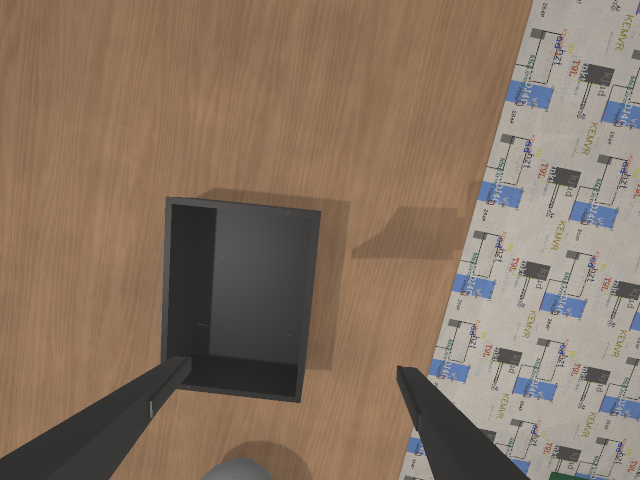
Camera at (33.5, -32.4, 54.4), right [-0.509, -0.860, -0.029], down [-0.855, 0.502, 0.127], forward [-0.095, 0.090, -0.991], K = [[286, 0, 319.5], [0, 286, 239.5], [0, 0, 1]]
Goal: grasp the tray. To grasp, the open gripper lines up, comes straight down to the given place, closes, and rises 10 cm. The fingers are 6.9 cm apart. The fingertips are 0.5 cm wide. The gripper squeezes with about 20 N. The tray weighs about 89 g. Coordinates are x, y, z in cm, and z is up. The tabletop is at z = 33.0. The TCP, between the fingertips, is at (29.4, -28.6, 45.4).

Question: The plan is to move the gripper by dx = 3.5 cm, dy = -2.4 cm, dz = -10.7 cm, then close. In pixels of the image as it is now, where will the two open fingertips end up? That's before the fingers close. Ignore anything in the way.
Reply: (265, 219) and (365, 222)

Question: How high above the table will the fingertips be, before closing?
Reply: 1.7 cm

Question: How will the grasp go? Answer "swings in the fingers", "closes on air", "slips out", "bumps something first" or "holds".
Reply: holds

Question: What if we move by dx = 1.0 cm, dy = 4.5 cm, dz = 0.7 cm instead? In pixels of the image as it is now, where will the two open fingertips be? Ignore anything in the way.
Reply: (54, 412) and (263, 423)

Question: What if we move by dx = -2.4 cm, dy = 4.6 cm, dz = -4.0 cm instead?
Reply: (182, 400) and (319, 406)

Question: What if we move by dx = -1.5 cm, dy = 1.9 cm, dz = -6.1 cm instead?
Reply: (230, 341) and (353, 346)

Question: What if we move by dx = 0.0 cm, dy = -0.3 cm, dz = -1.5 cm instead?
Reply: (215, 338) and (392, 345)

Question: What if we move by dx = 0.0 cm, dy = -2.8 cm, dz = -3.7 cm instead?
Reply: (279, 290) and (431, 296)

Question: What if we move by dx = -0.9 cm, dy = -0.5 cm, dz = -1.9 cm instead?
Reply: (236, 350) and (406, 357)

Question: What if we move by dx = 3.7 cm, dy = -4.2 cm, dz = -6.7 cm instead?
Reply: (276, 204) and (403, 208)
